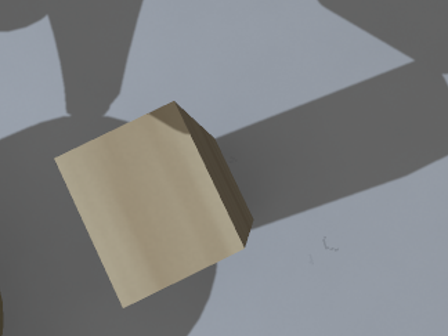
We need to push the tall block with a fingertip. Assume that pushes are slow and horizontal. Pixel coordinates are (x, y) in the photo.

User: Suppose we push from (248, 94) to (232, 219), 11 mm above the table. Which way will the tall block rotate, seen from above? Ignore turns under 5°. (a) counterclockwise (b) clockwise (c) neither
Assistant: b
